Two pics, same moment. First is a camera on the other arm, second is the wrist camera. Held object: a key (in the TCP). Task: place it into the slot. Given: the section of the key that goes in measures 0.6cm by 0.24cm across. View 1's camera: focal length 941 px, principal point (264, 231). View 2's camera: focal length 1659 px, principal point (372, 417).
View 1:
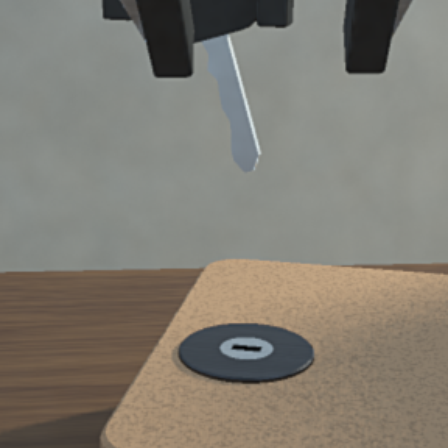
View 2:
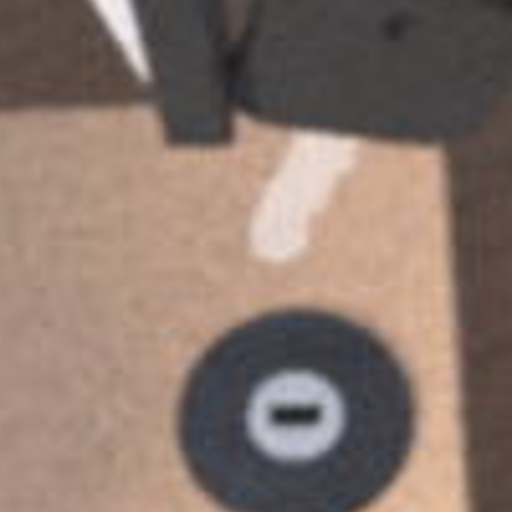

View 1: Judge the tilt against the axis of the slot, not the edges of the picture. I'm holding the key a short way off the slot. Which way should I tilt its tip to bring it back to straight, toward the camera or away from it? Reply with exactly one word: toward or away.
away

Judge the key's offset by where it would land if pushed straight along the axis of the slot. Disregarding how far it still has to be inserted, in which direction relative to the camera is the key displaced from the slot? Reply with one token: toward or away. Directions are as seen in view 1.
toward

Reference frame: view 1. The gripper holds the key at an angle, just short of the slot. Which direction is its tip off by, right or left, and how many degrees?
Right, 17 degrees
